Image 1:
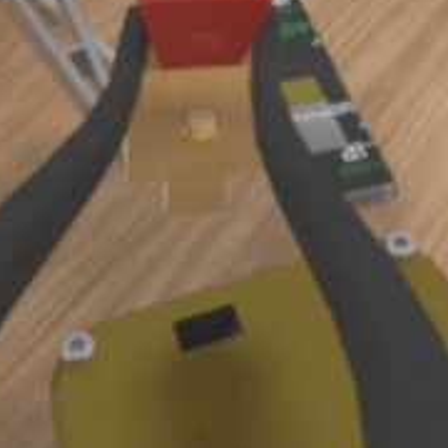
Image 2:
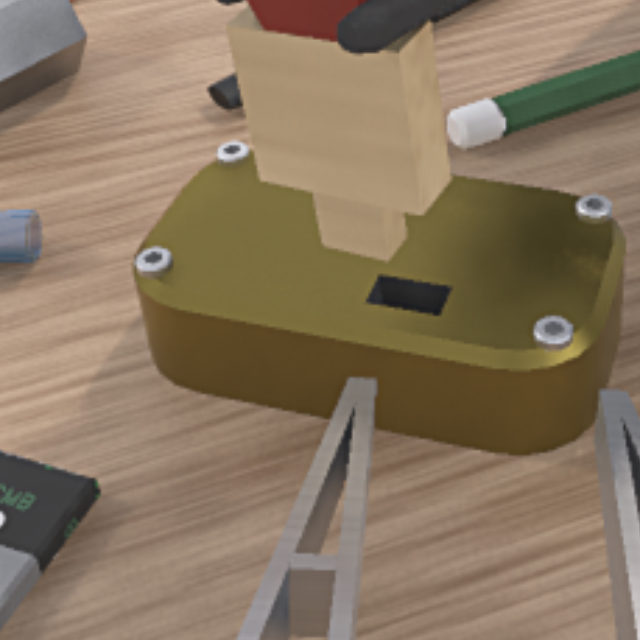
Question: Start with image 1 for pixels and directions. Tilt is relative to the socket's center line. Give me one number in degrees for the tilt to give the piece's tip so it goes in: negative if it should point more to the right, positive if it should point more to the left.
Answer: -4°
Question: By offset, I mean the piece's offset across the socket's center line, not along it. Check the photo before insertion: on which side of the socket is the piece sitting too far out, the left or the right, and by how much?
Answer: The left, 1.1 mm
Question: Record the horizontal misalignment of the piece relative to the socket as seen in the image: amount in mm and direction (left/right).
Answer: 1.1 mm left
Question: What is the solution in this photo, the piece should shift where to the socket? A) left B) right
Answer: B
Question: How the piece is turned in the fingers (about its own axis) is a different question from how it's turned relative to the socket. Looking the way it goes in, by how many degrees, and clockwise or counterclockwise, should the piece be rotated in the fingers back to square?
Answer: It should be rotated 11° clockwise back to square.
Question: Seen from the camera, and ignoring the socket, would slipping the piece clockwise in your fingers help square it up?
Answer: Yes
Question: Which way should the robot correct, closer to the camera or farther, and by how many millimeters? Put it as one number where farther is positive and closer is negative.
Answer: -10.2 mm
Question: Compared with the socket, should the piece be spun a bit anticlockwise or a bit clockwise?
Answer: anticlockwise
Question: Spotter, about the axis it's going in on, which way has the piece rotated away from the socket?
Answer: Clockwise
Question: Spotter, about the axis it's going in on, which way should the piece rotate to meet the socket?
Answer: Counterclockwise
